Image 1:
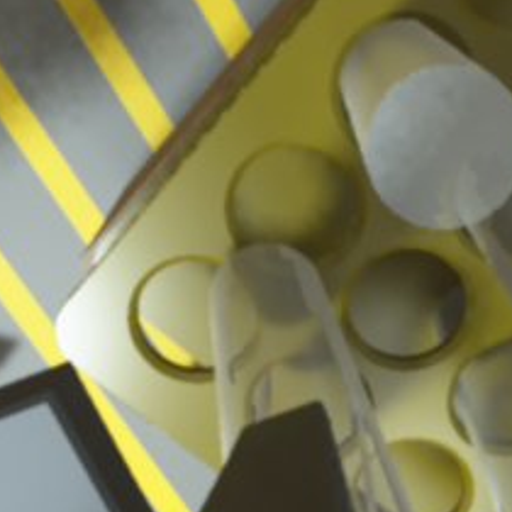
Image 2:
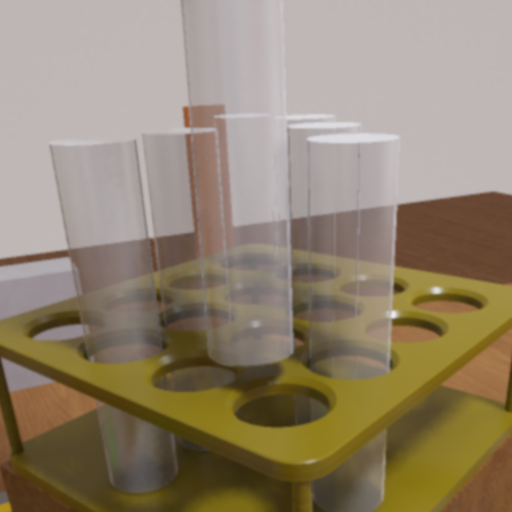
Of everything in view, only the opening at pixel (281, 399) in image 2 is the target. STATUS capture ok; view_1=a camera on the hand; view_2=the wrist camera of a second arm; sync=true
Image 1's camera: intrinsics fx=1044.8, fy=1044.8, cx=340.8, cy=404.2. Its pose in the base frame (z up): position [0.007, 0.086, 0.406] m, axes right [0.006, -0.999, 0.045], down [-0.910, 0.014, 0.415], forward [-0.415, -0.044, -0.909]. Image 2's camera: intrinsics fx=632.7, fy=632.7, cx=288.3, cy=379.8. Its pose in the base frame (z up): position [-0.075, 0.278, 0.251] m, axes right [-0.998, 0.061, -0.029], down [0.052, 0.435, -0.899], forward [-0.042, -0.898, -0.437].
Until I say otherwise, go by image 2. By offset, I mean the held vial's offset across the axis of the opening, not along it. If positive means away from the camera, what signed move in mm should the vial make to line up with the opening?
-17.4 mm

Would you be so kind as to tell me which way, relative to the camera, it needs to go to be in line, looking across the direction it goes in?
Toward the camera

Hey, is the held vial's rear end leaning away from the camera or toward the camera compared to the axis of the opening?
Away

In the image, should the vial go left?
No

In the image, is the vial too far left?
Yes
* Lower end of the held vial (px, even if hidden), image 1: [266, 297]
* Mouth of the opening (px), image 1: [196, 321]
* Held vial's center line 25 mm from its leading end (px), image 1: [275, 335]
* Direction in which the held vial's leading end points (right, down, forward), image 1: [-0.14, -0.41, 0.90]
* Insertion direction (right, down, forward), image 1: [-0.05, -0.41, 0.91]
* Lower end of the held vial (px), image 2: [251, 354]
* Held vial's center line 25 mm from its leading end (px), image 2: [246, 276]
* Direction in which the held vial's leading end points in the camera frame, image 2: [0.03, 0.94, 0.35]
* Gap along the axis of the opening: 7.4 mm
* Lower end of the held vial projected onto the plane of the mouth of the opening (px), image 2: [252, 375]
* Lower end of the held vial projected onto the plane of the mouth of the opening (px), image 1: [266, 287]

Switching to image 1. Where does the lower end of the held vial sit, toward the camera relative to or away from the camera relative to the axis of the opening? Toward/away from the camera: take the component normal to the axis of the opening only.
Toward

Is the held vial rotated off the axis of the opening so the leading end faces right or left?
Left

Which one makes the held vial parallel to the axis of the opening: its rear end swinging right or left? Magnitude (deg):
5.5° left
